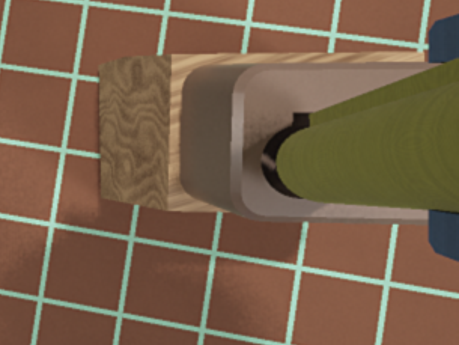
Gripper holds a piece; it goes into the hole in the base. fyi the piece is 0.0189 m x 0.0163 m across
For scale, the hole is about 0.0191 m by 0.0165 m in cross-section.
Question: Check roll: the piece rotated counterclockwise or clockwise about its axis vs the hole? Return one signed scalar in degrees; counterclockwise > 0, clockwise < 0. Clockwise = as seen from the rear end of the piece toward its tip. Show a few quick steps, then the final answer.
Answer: Across its tip, its midline runs from (321, 123) to (324, 205)
Matched to the hole, that would run from (321, 123) to (324, 205)
So it's rolled about 0°
So: 0
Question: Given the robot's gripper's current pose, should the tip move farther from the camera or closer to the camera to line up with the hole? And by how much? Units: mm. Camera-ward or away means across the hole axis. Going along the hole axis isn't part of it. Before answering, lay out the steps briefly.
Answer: Tip at (322, 164), hole at (302, 161)
Gap along the axis ≈ 5.1 mm
Pushed straight in, it lands at (307, 161)
Its miss has a component of 5.1 px farther from the camera
Scale that way ≈ 4.99 px/mm
Offset = 5.1 / 4.99 = 1.0 mm
So: 1.0 mm closer
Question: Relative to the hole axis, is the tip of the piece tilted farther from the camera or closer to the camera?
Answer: farther
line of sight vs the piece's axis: 12°
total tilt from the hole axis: 21°
